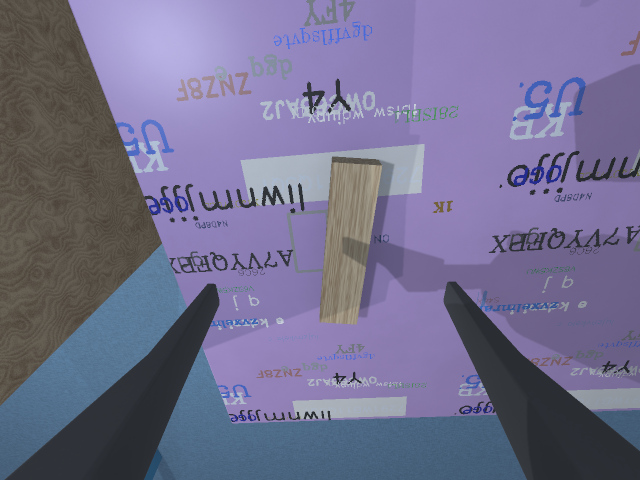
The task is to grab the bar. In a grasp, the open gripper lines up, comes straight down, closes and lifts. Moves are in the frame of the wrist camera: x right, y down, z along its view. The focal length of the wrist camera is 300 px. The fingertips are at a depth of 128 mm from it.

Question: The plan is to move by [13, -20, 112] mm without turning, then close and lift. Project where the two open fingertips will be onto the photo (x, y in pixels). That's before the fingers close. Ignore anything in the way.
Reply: [280, 242] and [402, 241]

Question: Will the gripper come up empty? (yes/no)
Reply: no
